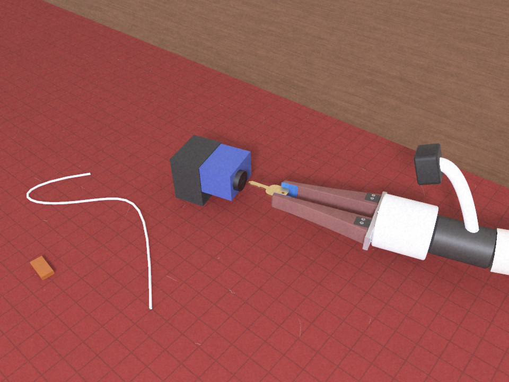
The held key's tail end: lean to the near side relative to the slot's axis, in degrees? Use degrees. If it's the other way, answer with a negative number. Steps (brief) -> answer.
If it were straight, the held key would be seen about 69° from end-on
It's seen about 67° from end-on
Its tail end leans 69 - 67 = 2° to the near side, so its tip points to the far side
Answer: 2

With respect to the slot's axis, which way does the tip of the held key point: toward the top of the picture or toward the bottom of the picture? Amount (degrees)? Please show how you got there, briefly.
Tip at (248, 182)
50 mm back along its center line: (283, 194)
If it were straight, that would be at (283, 192)
The difference has a component of 1.4 px toward the bottom of the picture
At about 0.79 px/mm, that's 1.4 / 0.79 = 1.8 mm
Its tail end leans asin(1.8 / 50) = 2° that way, so its tip points toward the top of the picture
Answer: 2 degrees up

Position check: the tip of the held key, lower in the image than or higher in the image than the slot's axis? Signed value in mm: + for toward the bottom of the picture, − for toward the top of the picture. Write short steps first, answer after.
Tip at (248, 182), slot at (242, 181)
Gap along the axis ≈ 8.0 mm
Pushed straight in, it lands at (243, 180)
Its miss has a component of 0.6 px toward the top of the picture
Scale that way ≈ 0.76 px/mm
Offset = 0.6 / 0.76 = 0.8 mm
Answer: -0.8
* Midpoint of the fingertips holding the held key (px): (277, 192)
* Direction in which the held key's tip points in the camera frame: [-0.88, -0.30, 0.37]
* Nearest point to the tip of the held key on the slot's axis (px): (248, 182)
